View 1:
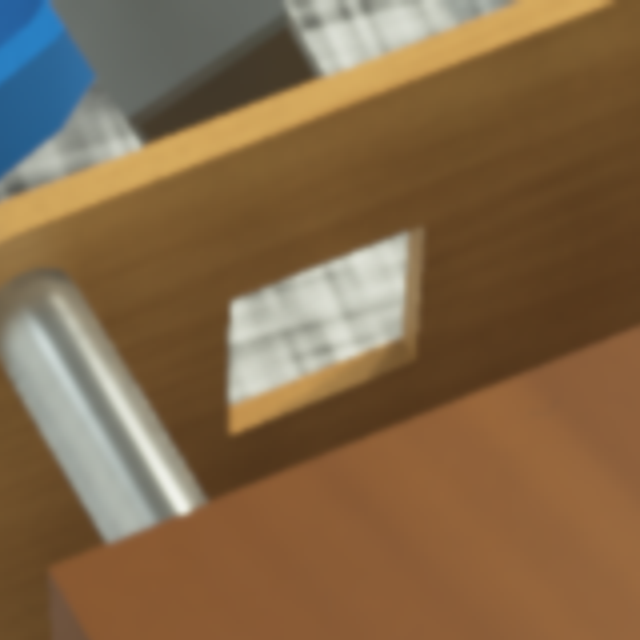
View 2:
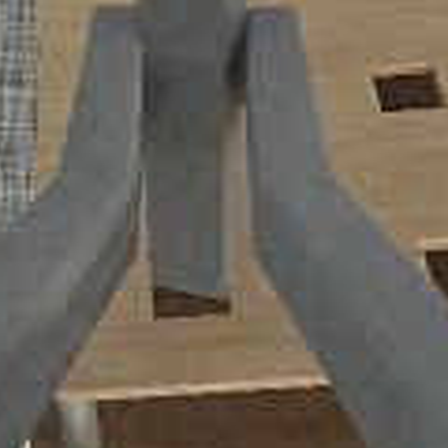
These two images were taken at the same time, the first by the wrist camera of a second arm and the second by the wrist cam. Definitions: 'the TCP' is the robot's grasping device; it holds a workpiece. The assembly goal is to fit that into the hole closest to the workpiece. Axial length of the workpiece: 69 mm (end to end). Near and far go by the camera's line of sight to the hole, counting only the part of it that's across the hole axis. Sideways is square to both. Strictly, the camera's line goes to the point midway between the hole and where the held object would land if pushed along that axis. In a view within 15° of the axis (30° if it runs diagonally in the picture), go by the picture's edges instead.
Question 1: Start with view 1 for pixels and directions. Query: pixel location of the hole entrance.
(307,304)
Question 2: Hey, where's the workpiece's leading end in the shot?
(240,121)
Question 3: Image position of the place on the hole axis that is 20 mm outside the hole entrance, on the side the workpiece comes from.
(138,39)
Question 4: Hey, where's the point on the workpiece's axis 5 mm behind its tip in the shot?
(197,55)
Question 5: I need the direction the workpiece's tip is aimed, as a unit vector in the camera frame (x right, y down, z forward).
[0.46, 0.79, -0.42]
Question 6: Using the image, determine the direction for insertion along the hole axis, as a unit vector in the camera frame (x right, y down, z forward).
[0.45, 0.79, -0.42]
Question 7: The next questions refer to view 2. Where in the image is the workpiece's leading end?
(196,266)
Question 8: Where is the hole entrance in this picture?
(189,284)
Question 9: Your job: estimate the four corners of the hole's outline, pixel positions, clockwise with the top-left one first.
(148,257), (224,253), (231,312), (152,317)
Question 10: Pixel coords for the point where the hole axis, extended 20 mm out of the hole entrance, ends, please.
(188,184)
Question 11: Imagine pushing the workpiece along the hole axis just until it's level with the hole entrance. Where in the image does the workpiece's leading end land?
(196,309)
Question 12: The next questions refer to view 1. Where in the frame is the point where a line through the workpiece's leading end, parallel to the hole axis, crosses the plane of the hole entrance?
(320,243)
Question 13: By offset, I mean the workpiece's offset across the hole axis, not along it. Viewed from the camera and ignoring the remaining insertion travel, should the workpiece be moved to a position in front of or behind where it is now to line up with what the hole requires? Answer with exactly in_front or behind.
behind
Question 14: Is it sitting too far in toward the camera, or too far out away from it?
Too far in toward the camera
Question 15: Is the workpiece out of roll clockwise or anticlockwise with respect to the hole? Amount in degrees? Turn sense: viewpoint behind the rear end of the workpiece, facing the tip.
20 deg clockwise
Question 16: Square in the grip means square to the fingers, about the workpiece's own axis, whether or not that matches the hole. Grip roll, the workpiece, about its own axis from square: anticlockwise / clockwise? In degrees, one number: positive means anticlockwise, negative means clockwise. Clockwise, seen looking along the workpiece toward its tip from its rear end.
-16
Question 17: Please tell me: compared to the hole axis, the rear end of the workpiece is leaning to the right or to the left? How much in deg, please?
1 deg left
